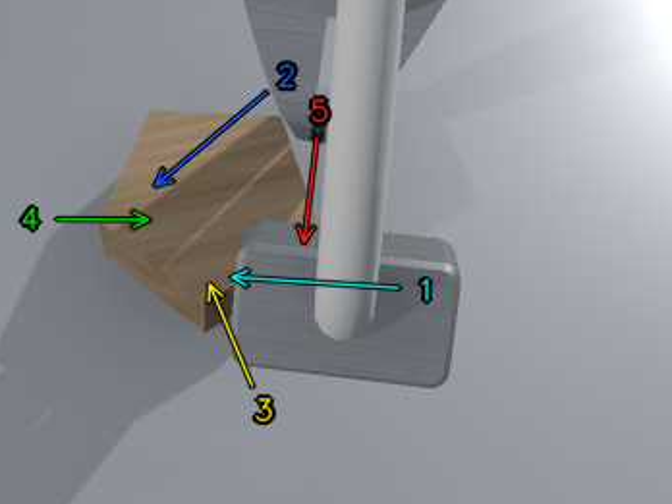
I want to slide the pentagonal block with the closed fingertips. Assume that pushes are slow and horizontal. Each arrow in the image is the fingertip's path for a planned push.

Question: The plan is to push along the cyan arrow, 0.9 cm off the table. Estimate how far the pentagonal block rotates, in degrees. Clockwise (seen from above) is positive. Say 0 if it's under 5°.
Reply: 25
